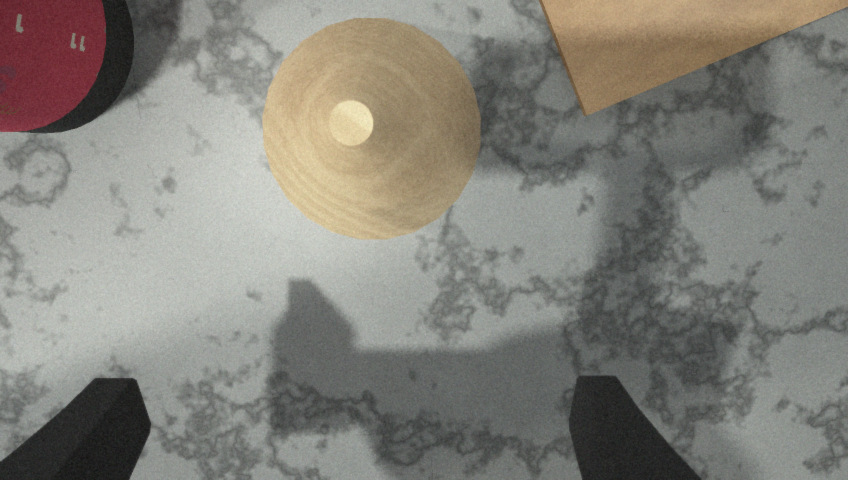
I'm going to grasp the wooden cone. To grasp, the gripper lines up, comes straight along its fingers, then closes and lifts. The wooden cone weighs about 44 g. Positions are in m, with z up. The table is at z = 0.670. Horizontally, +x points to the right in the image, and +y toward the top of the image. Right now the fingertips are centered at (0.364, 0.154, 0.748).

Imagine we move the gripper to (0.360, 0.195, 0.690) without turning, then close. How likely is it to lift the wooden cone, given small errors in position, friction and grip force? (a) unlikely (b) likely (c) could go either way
c

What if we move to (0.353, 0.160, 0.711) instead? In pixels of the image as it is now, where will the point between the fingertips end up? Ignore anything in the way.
(329, 311)

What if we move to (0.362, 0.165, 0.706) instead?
(365, 284)

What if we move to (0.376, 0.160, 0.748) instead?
(422, 371)
